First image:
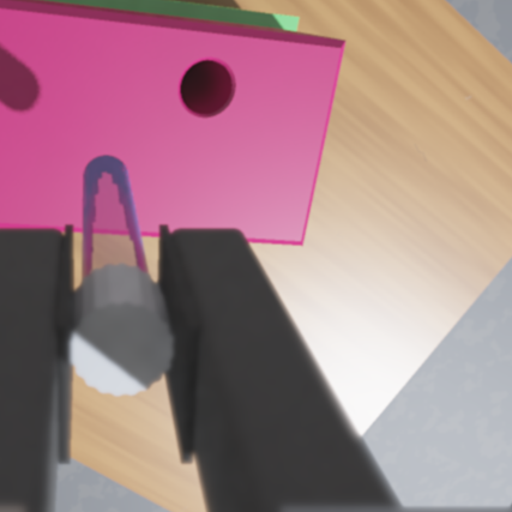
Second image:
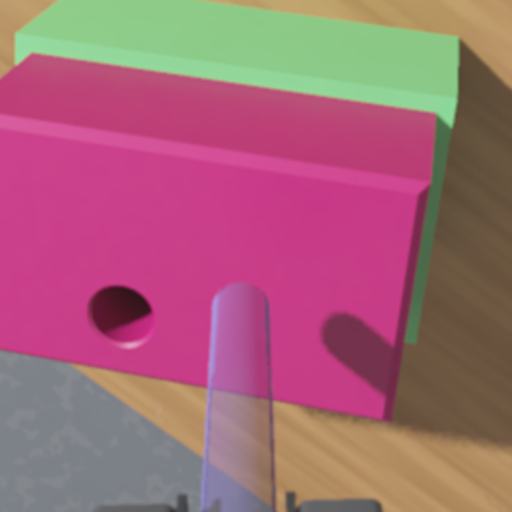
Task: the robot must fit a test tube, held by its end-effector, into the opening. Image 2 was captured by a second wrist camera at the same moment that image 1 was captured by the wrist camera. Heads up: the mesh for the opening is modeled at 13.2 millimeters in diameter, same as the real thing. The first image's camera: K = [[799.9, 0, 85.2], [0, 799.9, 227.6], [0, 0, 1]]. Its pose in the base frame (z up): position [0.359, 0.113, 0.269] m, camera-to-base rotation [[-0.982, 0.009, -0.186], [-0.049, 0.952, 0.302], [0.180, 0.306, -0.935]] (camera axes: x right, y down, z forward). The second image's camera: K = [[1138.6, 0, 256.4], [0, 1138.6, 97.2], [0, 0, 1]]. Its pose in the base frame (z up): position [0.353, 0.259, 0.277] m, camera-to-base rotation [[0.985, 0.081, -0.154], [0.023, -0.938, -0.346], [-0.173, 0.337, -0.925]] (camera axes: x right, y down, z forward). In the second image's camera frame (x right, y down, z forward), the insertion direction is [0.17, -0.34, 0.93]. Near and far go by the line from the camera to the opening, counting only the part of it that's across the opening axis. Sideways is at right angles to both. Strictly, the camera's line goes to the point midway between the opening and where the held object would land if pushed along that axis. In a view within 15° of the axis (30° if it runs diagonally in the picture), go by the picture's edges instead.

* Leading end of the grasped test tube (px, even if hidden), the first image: [105, 176]
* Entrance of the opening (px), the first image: [207, 87]
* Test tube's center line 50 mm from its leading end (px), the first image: [113, 256]
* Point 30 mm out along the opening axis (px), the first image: [254, 108]
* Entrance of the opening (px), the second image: [121, 316]
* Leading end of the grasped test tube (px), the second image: [241, 305]
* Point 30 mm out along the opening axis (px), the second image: [73, 403]
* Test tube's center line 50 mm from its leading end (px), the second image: [239, 491]
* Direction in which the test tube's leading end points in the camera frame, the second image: [-0.01, -0.33, 0.94]
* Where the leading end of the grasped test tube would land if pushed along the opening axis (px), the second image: [259, 255]
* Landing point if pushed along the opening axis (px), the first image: [89, 156]
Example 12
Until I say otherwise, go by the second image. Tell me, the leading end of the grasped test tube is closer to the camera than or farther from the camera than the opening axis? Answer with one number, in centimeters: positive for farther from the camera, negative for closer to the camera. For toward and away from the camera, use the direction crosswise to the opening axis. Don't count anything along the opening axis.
-2.62
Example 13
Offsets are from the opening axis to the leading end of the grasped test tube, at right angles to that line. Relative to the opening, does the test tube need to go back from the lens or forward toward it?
Back from the lens, 26.2 mm.
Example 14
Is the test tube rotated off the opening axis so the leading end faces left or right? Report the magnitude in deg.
Left, 9°
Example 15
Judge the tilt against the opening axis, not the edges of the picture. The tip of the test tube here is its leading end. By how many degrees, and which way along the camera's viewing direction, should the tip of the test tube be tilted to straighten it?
5° toward the camera
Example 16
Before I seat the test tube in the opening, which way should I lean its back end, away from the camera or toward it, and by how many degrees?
Away from the camera, by 5 degrees.
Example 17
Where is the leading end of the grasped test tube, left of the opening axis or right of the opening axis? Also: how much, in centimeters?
Right, 1.96 cm
